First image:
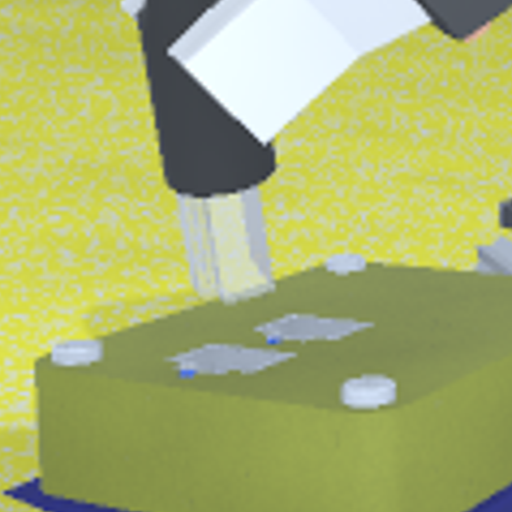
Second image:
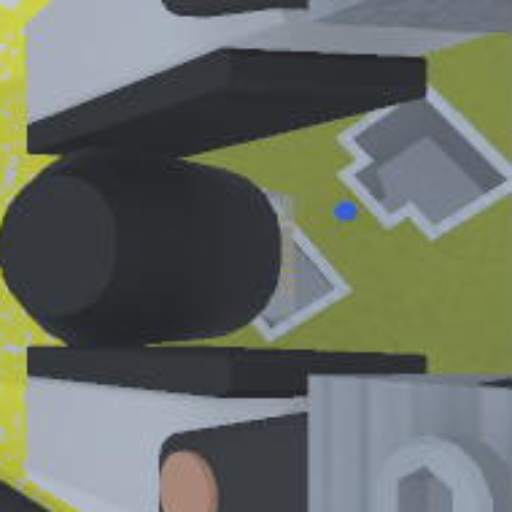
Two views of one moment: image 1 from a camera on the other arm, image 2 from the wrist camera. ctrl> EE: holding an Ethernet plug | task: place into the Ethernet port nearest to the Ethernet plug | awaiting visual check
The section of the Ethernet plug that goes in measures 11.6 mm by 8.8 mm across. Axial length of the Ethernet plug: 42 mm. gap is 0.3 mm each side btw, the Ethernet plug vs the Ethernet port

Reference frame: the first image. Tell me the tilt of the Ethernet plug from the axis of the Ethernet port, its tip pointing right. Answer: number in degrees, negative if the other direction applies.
6

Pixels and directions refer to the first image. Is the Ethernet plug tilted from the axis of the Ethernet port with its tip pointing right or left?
right

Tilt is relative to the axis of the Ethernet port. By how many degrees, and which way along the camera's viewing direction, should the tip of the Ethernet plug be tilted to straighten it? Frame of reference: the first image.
12° toward the camera

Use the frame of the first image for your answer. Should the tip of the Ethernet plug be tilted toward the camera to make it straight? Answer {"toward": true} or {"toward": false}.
{"toward": true}

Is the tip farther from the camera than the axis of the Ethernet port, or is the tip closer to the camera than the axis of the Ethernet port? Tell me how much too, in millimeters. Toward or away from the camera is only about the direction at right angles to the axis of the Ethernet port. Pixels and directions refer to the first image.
closer, 1.1 mm

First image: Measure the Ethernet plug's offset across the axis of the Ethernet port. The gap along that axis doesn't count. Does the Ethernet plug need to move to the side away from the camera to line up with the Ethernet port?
Yes

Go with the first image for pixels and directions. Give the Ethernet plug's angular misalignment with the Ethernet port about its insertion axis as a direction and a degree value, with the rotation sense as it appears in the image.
clockwise 37 deg

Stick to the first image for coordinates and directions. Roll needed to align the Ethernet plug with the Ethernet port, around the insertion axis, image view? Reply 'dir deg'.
ccw 37
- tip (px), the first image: (238,282)
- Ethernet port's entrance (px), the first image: (231,357)
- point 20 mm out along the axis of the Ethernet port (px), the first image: (224,207)
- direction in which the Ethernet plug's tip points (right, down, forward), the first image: [0.09, 0.95, 0.30]
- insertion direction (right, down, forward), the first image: [0.03, 1.00, 0.08]
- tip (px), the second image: (258,256)
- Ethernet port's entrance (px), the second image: (266,264)
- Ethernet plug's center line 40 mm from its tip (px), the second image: (66,246)
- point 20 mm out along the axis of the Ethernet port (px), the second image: (227,221)
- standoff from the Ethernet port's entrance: 10.2 mm
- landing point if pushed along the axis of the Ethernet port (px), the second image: (276,276)
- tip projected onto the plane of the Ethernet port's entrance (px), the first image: (241,359)

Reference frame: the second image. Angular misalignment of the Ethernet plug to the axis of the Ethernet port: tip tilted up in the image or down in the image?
up

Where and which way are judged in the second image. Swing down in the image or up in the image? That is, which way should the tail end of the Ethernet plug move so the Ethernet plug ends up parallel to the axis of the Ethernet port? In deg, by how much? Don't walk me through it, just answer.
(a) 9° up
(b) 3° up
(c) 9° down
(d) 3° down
a
